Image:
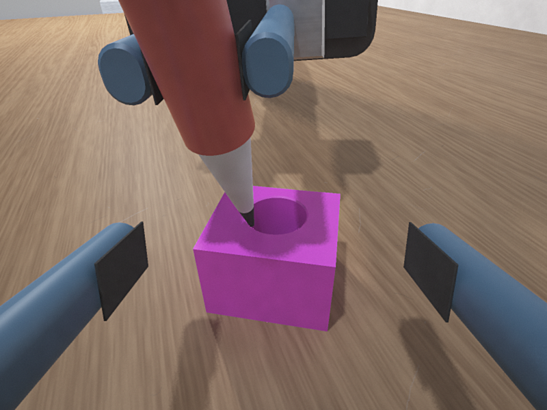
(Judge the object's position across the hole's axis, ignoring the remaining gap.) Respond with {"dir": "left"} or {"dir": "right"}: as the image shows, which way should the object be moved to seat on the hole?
{"dir": "right"}
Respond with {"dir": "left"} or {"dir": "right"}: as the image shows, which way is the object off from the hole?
{"dir": "left"}
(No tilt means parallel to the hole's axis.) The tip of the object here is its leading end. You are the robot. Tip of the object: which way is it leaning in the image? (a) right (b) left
a
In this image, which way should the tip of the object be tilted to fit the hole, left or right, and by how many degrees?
Left, 8 degrees
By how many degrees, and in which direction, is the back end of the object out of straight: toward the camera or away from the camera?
16°, toward the camera
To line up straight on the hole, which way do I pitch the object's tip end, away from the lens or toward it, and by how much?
Toward the lens, 16°
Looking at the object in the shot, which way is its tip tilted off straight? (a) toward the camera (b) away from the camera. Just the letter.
b
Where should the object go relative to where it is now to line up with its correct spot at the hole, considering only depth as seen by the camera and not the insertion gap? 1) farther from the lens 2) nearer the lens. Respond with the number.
1
